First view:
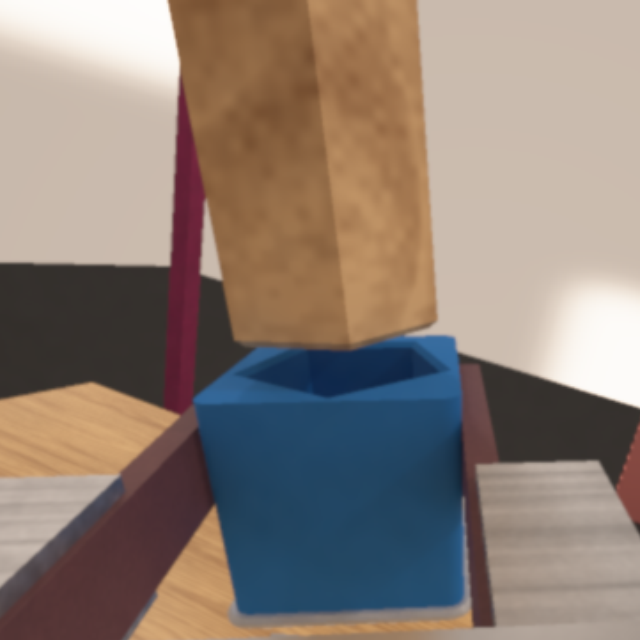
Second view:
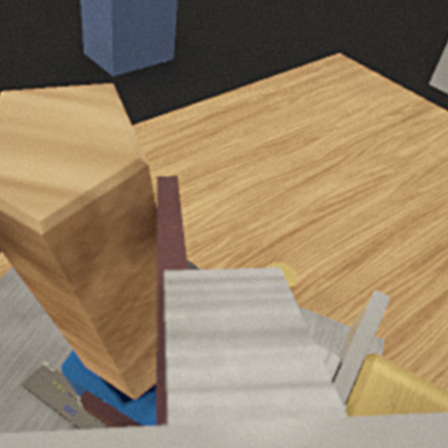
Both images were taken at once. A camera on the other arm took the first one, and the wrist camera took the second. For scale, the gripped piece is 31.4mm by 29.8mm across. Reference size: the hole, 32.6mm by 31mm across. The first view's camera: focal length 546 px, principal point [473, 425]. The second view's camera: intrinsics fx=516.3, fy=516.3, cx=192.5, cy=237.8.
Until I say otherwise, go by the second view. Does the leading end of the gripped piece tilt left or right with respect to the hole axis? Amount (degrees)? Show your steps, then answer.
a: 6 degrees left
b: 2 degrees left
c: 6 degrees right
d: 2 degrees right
Leading end at [135, 349]
50 mm back along its center line: [107, 281]
If it were straight, that would be at [115, 278]
The difference has a component of 8.9 px left
At about 4.17 px/mm, that's 8.9 / 4.17 = 2.1 mm
Its back end leans asin(2.1 / 50) = 2° that way, so its leading end points right
Final answer: d
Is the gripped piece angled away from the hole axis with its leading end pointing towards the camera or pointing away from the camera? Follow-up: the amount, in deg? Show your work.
If it were straight, the gripped piece would be seen about 21° from end-on
It's seen about 21° from end-on
Its back end leans 21 - 21 = 0°
Final answer: 0 degrees
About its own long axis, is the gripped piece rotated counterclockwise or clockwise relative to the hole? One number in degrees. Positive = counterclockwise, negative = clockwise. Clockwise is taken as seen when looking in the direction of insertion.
16
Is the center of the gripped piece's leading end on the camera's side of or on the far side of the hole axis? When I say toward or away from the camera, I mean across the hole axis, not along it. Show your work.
The second view: leading end at [135, 349], hole at [138, 352]
The first view: leading end at [339, 331], hole at [348, 362]
Let g be the gap along the axis, d the offset away from the second view's camera, and s the offset to the right in the second view
s ≈ -0.7 mm
In the second view it looks 1.2 mm out along the axis: 0.35 g + 0.94 d + 0.01 s = 1.2
In the first view it looks 5.2 mm out along the axis: 0.97 g + 0.16 d - 0.21 s = 5.2
Solving: g = 5.3 mm, d = -0.7 mm
Final answer: camera's side
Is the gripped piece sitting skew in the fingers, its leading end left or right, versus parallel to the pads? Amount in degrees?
right, 4 degrees
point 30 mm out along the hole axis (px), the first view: [329, 167]
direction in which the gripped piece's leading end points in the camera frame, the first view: [0.04, 0.93, 0.36]
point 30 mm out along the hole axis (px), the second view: [128, 316]
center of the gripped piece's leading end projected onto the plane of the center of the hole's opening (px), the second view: [137, 354]
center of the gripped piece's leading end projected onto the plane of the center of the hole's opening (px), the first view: [342, 362]
